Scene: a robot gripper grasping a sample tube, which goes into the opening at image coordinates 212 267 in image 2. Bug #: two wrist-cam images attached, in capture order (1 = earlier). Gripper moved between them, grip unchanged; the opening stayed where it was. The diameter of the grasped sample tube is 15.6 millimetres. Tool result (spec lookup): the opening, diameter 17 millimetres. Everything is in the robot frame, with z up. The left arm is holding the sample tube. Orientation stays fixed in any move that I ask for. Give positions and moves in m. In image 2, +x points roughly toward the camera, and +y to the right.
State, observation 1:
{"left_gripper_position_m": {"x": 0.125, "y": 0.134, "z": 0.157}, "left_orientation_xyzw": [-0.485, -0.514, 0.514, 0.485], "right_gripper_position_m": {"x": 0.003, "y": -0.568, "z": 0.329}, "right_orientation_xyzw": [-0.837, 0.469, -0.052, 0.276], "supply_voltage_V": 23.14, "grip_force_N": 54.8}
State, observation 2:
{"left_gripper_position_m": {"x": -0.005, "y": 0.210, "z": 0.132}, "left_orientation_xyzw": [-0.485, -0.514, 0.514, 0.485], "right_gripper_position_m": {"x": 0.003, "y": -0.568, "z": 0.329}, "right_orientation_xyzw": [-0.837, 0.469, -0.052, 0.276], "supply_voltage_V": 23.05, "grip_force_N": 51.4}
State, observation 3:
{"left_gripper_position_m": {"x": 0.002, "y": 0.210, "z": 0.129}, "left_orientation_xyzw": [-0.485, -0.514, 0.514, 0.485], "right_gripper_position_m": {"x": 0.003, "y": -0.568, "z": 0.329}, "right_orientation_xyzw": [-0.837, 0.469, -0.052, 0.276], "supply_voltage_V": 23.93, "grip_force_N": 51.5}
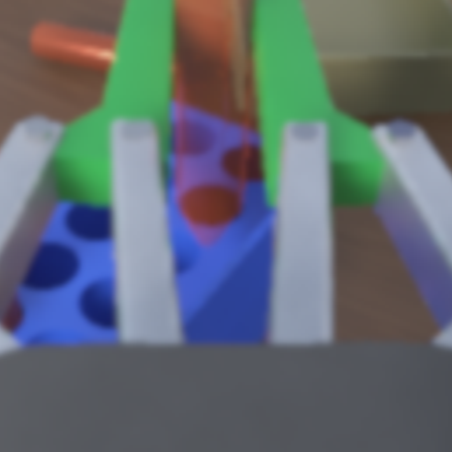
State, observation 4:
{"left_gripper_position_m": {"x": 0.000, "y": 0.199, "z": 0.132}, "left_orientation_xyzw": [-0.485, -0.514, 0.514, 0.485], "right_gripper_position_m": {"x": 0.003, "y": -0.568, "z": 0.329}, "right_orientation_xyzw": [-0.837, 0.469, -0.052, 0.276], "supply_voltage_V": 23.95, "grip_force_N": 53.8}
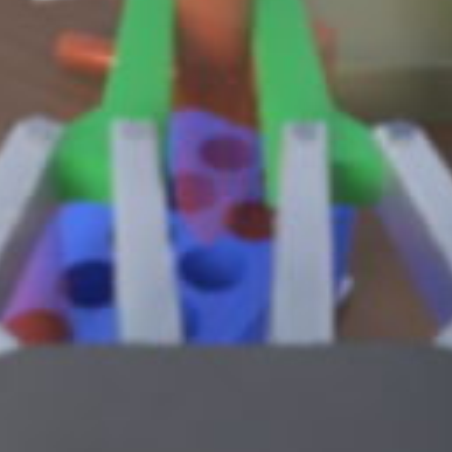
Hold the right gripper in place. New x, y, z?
{"x": 0.003, "y": -0.568, "z": 0.329}
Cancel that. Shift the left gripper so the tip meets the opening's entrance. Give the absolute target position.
{"x": -0.002, "y": 0.200, "z": 0.121}
